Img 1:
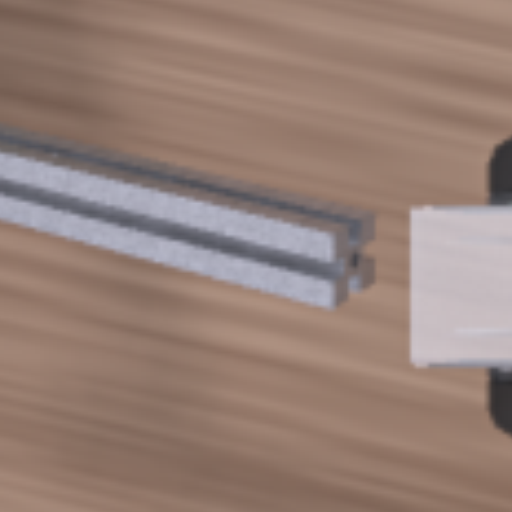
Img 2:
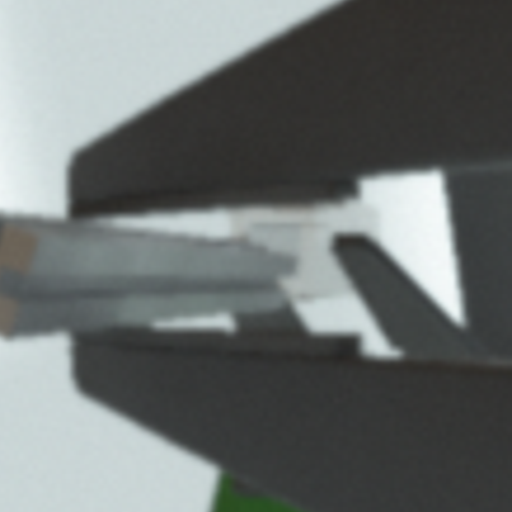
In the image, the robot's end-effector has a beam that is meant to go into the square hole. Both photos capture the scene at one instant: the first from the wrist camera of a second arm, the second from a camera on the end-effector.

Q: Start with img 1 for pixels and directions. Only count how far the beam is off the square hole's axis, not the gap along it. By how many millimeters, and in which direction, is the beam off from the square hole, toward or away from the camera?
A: 4 mm toward the camera
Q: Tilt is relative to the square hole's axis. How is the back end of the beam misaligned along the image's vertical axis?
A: Tilted up
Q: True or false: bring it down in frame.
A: True
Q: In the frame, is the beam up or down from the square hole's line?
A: It's up from the line in the frame.
